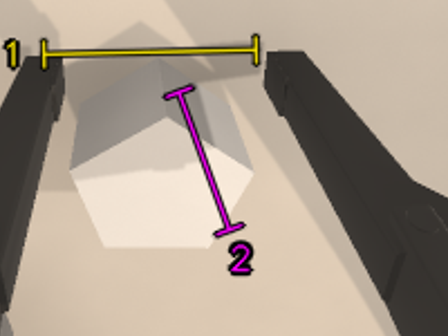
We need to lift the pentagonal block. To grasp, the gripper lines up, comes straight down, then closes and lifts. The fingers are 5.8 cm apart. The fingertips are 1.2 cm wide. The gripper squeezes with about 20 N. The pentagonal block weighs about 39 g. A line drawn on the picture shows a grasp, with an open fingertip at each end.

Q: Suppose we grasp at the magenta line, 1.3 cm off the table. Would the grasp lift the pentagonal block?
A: No
